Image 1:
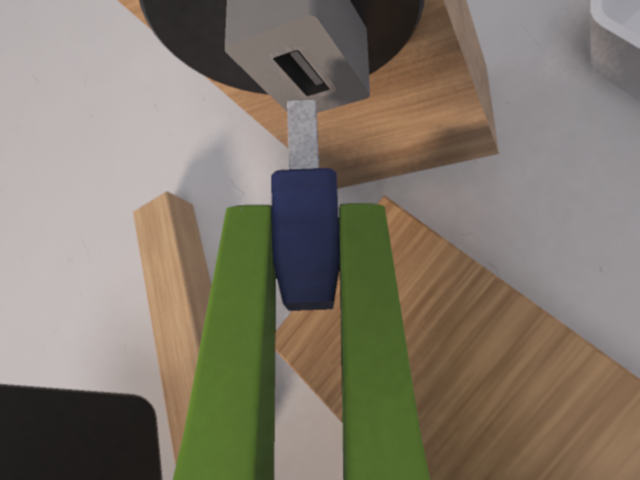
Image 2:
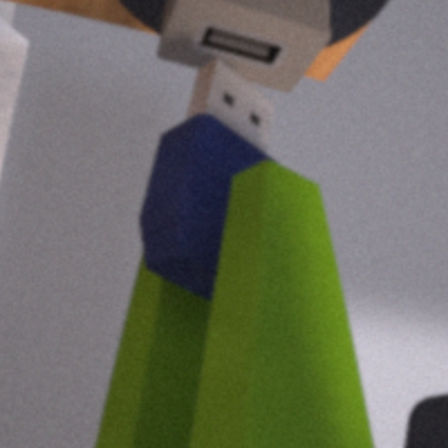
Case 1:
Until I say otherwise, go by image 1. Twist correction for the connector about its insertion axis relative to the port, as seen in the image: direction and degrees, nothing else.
counterclockwise 25.0°
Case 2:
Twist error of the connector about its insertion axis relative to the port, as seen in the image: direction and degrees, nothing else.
clockwise 25.0°
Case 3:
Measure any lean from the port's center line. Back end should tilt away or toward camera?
toward
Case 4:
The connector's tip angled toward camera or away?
toward
